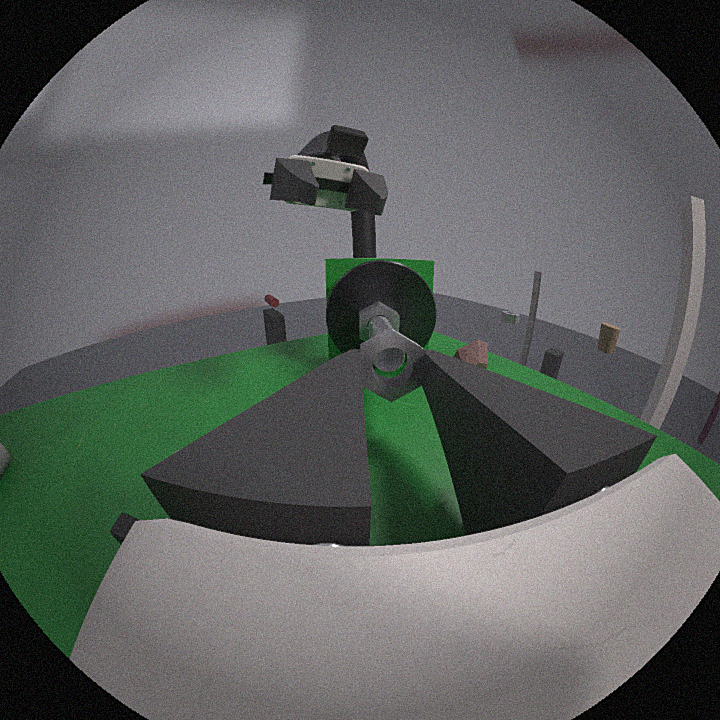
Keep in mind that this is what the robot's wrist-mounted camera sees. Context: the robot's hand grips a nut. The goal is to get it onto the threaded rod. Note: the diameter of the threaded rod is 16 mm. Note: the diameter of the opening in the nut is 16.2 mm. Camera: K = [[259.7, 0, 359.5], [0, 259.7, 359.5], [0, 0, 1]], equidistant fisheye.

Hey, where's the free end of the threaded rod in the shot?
[388, 357]
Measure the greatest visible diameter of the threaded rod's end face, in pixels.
31 px
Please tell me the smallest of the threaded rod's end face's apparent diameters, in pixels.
29 px
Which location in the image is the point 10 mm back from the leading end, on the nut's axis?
[391, 365]
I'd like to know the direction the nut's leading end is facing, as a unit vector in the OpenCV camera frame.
[0.02, -0.22, 0.98]
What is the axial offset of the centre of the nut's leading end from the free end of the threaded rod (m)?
0.0032 m
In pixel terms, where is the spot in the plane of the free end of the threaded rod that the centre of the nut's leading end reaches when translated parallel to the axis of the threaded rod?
[388, 357]
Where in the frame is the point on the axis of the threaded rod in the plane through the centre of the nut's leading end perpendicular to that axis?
[389, 360]
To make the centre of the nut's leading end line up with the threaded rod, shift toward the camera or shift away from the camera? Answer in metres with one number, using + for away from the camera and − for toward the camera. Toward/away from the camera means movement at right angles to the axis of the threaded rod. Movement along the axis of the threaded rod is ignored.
-0.0001
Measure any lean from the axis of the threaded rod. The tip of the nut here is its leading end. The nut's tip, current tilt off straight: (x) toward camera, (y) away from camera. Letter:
y
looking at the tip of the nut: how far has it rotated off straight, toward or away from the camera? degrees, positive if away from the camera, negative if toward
+11°
